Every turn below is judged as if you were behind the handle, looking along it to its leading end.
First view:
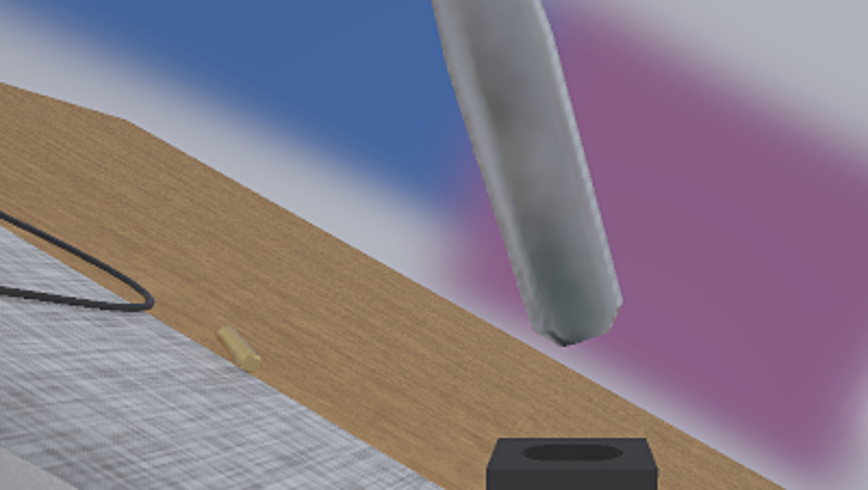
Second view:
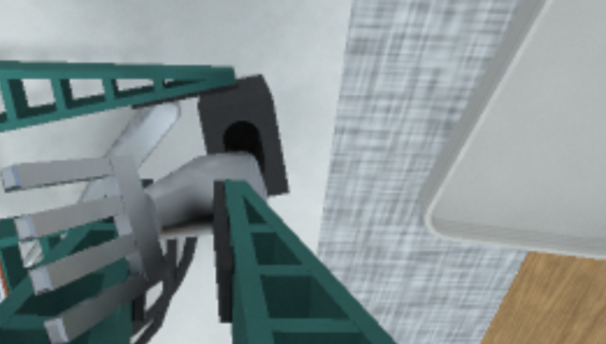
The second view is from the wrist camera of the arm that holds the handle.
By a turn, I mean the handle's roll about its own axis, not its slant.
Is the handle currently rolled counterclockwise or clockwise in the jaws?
Counterclockwise
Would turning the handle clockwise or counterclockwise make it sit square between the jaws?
Clockwise
